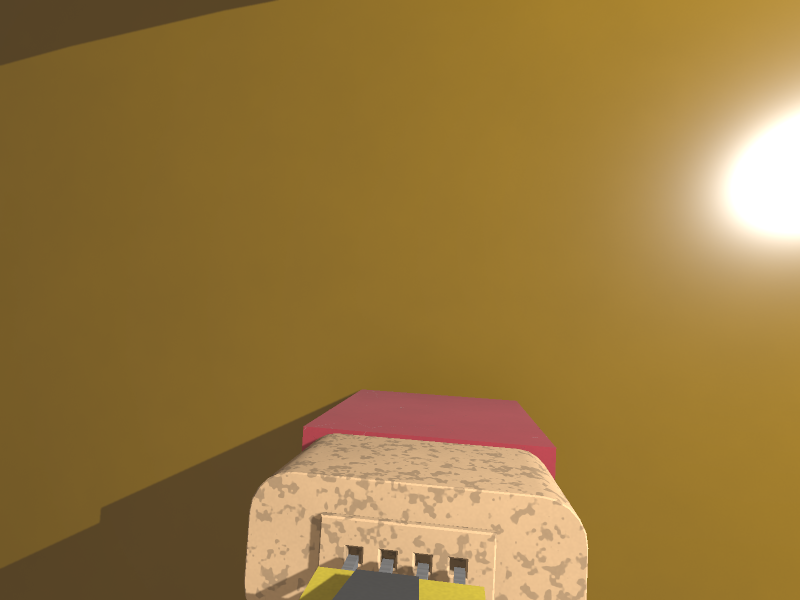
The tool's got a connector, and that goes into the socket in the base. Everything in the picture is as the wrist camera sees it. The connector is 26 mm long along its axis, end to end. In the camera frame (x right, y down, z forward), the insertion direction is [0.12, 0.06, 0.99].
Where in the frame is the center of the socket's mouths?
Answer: x=404, y=562
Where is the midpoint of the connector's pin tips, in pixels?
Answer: x=405, y=566
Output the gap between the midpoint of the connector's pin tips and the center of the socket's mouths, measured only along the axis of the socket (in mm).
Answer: 2.1 mm
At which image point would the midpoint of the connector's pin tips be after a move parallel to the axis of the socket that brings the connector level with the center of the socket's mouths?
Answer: x=406, y=562
